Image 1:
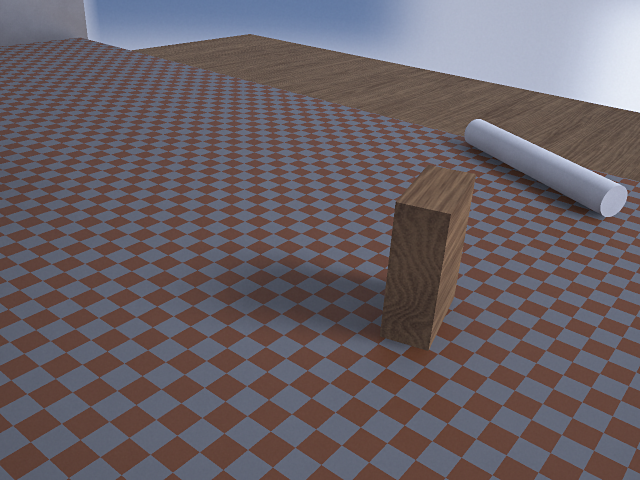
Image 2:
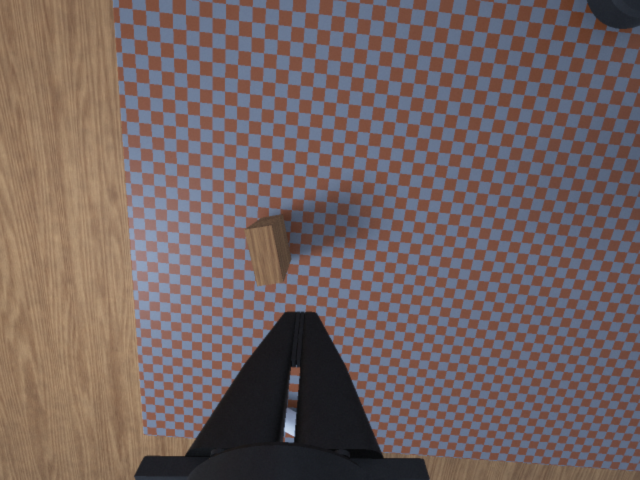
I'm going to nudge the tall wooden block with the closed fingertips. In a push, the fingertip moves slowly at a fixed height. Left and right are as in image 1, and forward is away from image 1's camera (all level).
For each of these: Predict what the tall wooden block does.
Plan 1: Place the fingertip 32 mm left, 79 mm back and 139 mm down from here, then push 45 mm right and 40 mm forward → It slides along with almost no turn.
